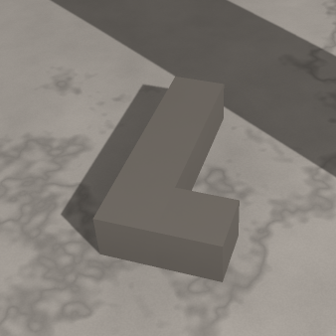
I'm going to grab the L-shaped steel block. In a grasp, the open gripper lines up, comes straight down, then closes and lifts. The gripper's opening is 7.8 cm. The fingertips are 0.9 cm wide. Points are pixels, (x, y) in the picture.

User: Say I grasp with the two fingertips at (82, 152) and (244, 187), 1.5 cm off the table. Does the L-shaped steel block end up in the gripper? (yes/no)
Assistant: yes
